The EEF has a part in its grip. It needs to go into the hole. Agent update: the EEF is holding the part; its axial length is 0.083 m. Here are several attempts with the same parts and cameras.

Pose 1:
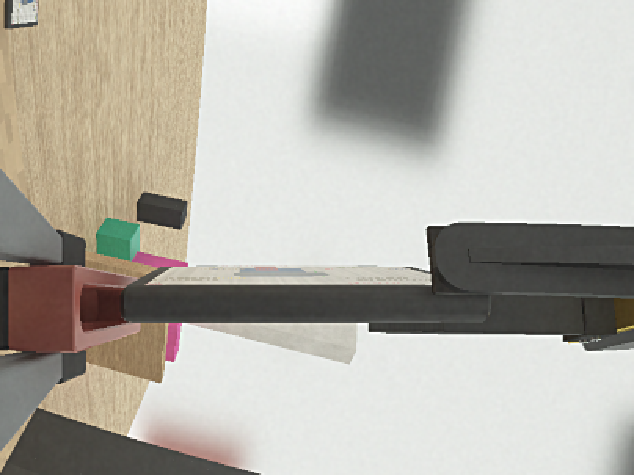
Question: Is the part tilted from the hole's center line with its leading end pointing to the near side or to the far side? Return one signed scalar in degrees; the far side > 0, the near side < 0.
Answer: 0
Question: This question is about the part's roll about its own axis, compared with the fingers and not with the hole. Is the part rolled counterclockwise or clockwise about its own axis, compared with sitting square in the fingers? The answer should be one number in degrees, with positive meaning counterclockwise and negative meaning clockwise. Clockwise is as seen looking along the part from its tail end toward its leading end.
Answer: 20
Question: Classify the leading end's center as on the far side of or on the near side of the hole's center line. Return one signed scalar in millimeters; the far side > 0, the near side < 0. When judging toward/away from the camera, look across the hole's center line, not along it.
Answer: 9
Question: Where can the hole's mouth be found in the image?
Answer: [115, 306]
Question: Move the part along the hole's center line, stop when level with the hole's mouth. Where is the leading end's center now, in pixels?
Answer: [123, 289]

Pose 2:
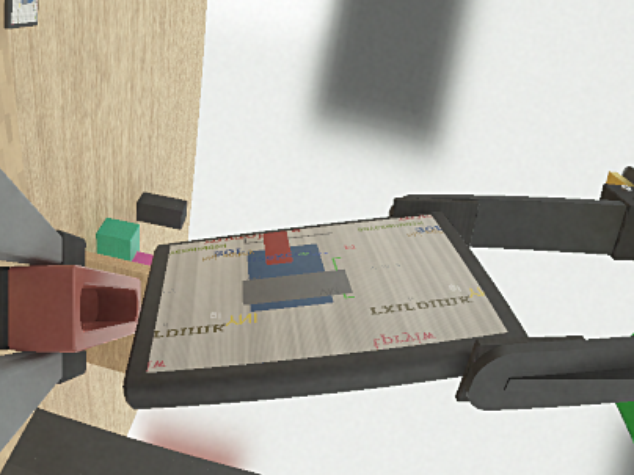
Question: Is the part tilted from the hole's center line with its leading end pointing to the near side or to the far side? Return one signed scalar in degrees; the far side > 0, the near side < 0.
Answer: 4
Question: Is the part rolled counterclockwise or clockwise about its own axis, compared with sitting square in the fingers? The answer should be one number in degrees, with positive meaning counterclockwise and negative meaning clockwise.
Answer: 0
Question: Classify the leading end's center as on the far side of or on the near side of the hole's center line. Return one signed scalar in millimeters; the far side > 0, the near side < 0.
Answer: -4
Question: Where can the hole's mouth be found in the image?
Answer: [115, 306]
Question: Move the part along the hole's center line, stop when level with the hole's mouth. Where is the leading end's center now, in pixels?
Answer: [112, 314]

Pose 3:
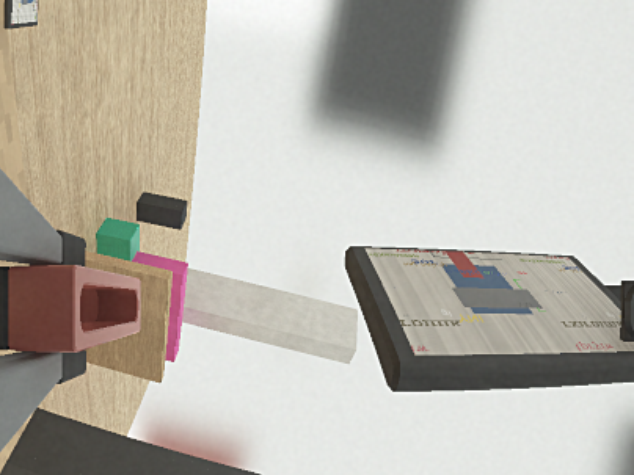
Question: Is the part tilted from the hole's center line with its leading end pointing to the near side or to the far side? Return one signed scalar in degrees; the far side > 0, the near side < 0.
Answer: 0
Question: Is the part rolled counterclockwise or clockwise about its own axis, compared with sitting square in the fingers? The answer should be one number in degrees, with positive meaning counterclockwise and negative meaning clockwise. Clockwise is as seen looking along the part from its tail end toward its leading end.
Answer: 31
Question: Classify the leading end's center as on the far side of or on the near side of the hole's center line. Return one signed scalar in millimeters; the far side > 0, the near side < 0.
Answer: 0
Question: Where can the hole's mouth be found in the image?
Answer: [115, 306]
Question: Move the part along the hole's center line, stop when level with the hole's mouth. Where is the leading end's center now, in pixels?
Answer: [115, 306]

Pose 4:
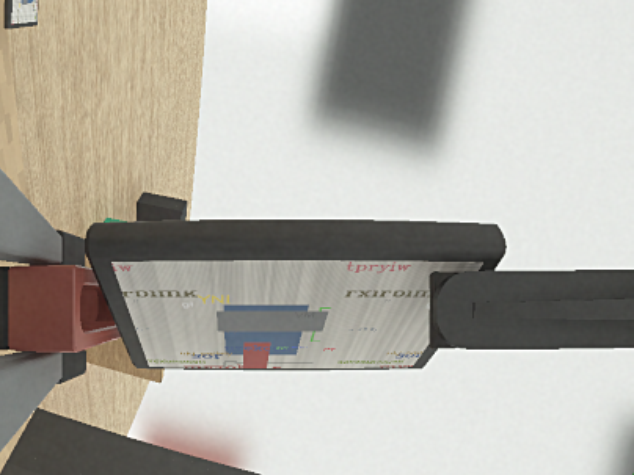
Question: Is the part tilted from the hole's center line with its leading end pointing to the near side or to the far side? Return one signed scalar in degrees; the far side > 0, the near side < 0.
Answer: 0
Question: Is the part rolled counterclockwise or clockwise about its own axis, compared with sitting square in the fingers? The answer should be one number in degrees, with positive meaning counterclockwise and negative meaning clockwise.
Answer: -31
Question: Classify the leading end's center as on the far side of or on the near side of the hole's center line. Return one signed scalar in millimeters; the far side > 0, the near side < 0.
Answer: -8
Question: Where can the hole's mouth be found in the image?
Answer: [115, 306]
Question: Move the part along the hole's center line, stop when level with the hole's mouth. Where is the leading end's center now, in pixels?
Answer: [108, 308]

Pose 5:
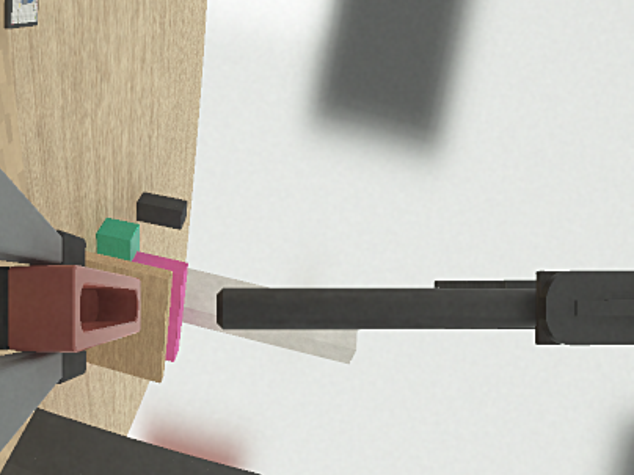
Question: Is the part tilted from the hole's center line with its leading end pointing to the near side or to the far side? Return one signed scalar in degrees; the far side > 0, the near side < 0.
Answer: 0
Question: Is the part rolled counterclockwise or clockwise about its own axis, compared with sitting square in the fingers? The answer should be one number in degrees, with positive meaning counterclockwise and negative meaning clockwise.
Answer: 0
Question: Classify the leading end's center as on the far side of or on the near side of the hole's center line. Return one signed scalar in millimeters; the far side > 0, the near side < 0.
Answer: 0
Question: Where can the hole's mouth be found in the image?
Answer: [115, 306]
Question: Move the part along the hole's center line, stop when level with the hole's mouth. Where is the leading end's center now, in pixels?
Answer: [115, 306]

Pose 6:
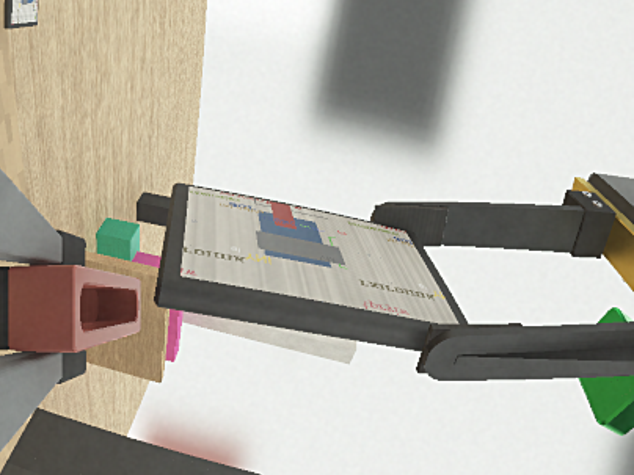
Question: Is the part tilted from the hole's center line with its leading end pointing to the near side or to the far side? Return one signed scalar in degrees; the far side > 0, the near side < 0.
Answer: -9
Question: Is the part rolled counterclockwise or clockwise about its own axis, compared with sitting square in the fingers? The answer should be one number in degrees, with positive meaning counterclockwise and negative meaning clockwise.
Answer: -2
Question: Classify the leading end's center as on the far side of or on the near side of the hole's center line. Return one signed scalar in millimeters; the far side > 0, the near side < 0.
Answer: 11
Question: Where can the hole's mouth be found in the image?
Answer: [115, 306]
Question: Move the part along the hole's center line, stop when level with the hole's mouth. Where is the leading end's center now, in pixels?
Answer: [123, 234]

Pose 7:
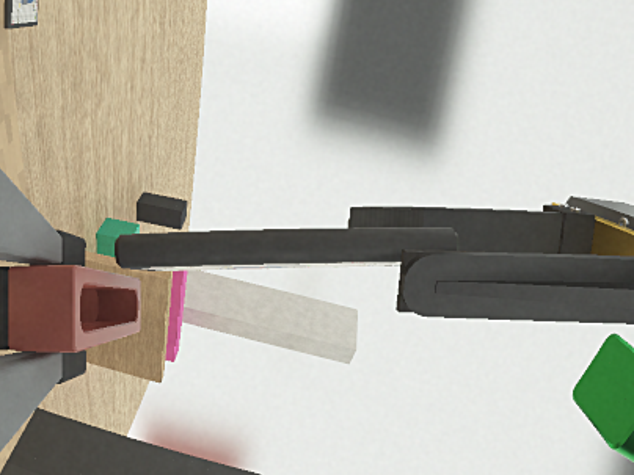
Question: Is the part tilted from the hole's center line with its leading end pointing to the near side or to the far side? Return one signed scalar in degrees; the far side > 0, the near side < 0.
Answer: 0
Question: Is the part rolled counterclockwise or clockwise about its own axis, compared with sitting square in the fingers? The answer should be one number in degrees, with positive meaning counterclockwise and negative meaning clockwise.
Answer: -17
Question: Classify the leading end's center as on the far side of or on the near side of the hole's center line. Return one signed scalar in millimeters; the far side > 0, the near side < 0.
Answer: 19
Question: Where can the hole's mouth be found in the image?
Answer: [115, 306]
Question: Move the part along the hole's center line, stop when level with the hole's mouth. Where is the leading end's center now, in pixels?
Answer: [131, 256]
